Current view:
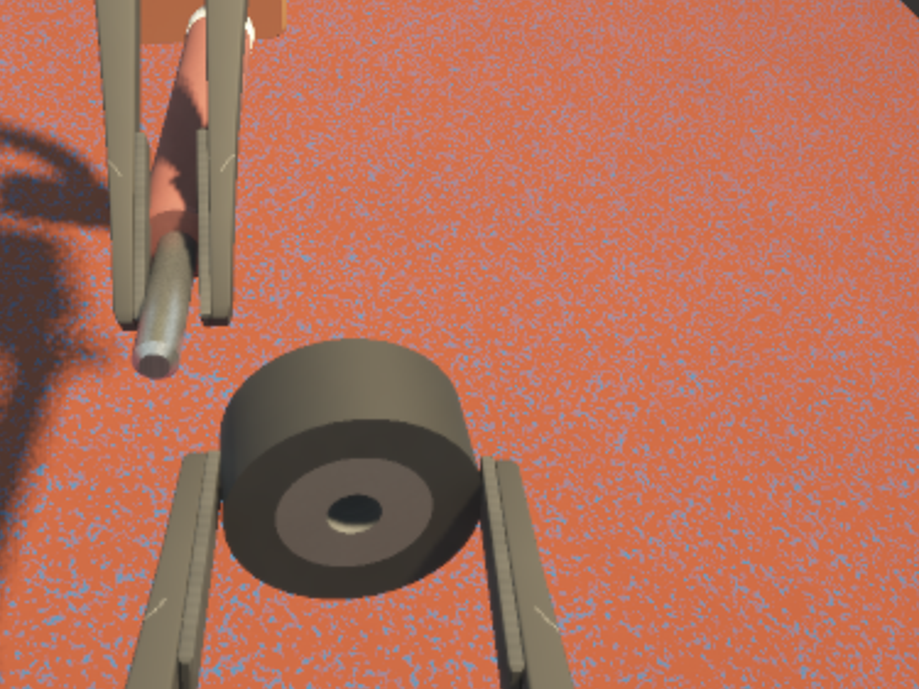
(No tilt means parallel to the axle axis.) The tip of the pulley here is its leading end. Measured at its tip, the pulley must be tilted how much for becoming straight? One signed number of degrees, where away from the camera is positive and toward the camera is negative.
+3.6°
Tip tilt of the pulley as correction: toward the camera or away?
As correction, the tip should be tilted 3.6° away from the camera.
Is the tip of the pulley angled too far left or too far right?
Too far left
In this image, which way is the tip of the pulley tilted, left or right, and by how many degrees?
Left, 6.5 degrees
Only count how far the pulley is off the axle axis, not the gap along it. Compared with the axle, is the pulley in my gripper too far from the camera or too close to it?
It's too far from the camera.
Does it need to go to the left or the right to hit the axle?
left
